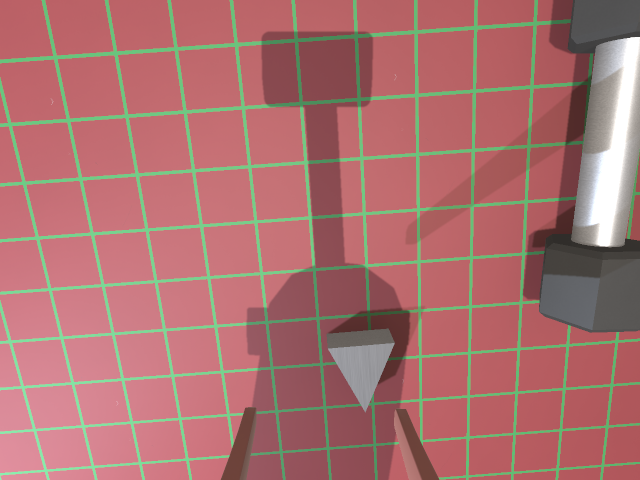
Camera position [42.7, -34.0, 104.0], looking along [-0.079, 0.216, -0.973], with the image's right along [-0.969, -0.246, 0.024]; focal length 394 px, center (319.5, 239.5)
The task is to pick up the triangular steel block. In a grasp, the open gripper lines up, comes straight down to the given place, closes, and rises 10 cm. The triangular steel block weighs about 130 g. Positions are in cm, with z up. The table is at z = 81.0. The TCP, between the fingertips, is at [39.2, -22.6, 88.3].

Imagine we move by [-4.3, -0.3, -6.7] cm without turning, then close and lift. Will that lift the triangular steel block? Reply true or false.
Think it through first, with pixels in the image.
Open fingertips: [338, 353] and [438, 354]
Their height above the table: 0.6 cm
Way in: a finger hits the triangular steel block at [339, 358].
Answer: false

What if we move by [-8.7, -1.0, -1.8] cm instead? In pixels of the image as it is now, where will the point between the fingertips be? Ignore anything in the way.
[493, 410]

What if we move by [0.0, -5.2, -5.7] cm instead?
[344, 272]

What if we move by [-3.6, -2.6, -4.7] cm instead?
[395, 333]

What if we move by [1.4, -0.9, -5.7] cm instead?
[303, 334]

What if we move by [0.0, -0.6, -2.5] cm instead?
[326, 373]

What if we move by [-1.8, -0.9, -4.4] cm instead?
[356, 357]

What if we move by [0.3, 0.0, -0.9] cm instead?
[318, 401]

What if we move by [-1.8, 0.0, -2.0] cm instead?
[358, 396]
